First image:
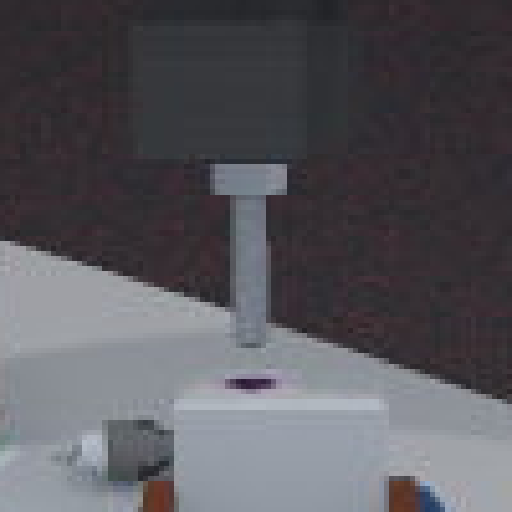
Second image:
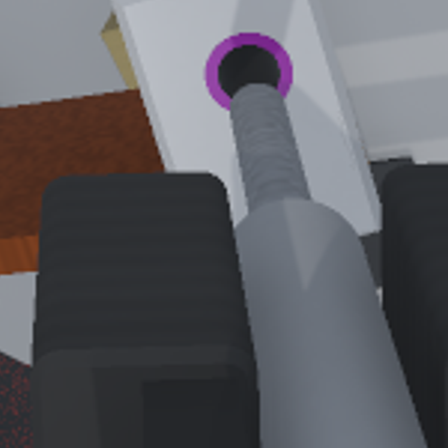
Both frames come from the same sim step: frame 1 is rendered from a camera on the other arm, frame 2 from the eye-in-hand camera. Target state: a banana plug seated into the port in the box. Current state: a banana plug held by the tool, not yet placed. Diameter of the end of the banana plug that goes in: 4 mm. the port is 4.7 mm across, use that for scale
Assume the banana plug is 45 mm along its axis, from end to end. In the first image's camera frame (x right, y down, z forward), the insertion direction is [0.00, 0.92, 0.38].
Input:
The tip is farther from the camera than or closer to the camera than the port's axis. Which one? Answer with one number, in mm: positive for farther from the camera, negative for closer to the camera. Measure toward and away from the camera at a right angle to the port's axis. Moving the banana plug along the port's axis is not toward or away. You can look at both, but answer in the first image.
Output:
0.0
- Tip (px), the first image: (251, 345)
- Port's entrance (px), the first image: (251, 383)
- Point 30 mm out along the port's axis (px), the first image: (248, 126)
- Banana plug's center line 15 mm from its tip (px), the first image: (249, 217)
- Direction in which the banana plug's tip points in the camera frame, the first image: [0.00, 0.92, 0.38]
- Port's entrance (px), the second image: (248, 73)
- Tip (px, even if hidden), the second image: (256, 105)
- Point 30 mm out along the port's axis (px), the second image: (313, 352)
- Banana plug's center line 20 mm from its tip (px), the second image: (298, 286)
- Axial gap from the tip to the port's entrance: 4.6 mm
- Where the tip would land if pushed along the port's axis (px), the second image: (249, 73)
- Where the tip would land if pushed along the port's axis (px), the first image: (251, 383)

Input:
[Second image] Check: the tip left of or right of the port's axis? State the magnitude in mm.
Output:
0.0 mm
